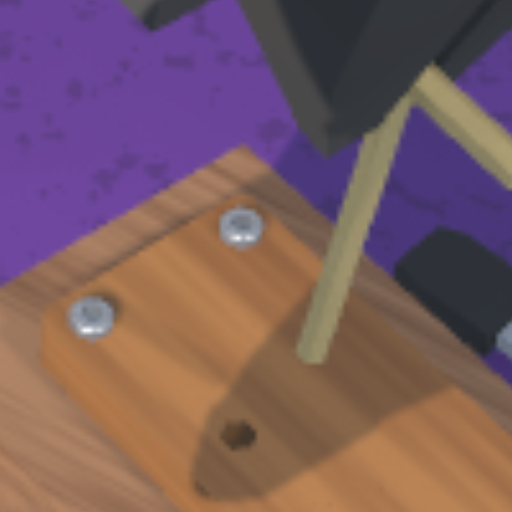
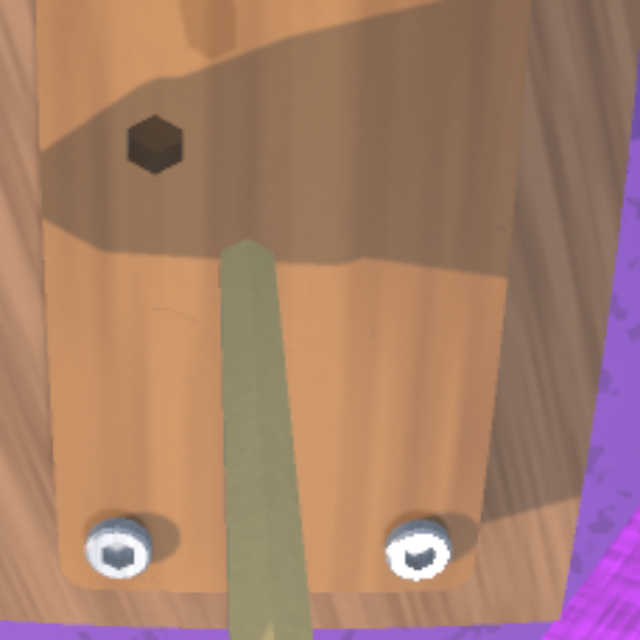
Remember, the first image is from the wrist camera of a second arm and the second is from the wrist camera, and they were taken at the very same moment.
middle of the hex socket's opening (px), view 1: (238, 435)
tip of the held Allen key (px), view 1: (310, 353)
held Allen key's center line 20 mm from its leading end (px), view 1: (344, 252)
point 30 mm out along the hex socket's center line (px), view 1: (268, 287)
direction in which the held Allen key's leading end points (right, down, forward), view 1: [-0.10, 0.51, 0.85]
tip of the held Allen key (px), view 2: (246, 264)
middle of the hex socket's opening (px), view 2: (154, 145)
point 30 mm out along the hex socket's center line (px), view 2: (125, 325)
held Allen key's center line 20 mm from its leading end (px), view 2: (257, 434)
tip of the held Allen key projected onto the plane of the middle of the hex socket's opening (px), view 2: (245, 182)
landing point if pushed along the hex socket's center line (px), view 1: (294, 424)
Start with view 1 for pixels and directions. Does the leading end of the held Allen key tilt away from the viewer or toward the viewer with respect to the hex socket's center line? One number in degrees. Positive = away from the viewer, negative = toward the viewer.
+1
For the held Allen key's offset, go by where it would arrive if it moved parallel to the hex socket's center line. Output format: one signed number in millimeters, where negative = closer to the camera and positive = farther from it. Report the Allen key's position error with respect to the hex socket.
3.7
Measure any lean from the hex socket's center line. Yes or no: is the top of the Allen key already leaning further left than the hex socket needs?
no
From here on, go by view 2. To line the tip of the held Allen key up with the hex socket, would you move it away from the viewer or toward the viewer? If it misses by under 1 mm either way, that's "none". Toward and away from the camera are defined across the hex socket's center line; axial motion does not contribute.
toward
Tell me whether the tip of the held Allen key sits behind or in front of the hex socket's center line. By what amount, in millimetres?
behind, 2.6 mm
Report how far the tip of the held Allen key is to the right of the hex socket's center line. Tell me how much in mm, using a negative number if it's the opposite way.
+7.2
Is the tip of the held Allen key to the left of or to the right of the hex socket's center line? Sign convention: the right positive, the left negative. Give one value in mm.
+7.2
